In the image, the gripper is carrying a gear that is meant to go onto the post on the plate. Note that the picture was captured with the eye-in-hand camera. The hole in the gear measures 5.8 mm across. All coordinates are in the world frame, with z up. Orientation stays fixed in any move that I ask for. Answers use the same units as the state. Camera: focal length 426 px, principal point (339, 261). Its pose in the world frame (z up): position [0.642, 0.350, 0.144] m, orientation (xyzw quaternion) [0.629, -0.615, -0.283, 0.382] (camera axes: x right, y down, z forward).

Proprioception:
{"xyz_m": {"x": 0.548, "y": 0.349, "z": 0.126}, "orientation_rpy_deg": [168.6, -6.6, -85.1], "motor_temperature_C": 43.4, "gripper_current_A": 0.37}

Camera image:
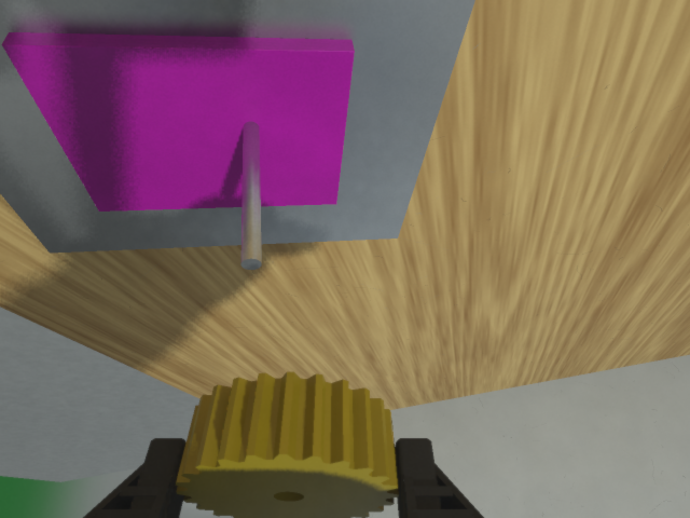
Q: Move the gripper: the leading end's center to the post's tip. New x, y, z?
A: {"x": 0.547, "y": 0.358, "z": 0.084}
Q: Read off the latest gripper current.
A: 0.37 A
